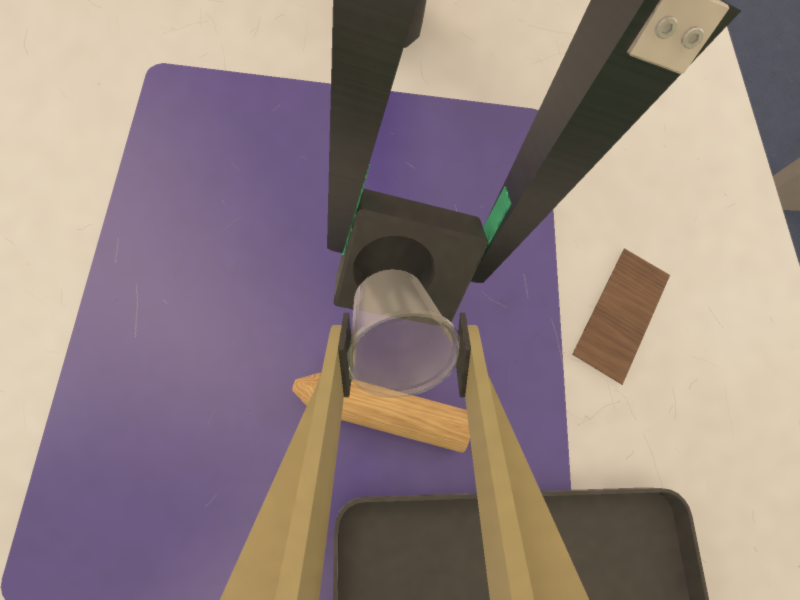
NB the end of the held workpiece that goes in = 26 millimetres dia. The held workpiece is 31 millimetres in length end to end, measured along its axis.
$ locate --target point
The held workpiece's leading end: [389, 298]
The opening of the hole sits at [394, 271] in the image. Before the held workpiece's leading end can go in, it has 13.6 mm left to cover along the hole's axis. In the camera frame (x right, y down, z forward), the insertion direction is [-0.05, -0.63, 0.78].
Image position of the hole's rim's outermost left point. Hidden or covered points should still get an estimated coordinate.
[353, 273]

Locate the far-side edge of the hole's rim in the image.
[395, 303]

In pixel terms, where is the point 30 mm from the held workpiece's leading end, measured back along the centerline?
[404, 356]

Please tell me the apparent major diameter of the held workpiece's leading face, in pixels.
70 px

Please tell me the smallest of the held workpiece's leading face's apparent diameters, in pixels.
54 px

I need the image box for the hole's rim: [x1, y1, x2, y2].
[352, 236, 435, 303]

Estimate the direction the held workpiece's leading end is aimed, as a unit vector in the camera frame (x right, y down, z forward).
[-0.18, -0.62, 0.76]

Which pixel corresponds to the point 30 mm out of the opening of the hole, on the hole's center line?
[397, 322]

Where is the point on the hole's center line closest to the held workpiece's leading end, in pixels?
[395, 292]

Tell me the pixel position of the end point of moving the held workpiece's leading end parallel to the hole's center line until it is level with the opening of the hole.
[388, 277]

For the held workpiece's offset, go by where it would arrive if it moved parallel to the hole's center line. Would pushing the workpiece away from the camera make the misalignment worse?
Yes

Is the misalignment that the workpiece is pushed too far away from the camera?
Yes

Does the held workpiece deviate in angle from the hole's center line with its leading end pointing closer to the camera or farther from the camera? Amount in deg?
Closer, 0.8 degrees

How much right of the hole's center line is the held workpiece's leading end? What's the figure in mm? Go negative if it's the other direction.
-2.4

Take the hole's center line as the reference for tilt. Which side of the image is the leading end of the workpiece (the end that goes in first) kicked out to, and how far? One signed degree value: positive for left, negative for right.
7.4°

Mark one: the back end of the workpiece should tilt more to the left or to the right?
left

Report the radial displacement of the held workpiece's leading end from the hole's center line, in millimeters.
3.5 mm
